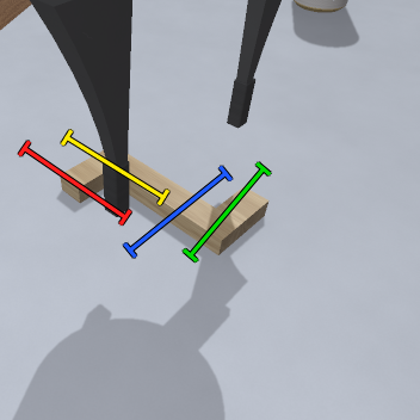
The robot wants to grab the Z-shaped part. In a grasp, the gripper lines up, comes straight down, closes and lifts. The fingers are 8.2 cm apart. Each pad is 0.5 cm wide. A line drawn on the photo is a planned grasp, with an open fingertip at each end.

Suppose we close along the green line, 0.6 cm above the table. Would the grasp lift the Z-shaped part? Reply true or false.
true
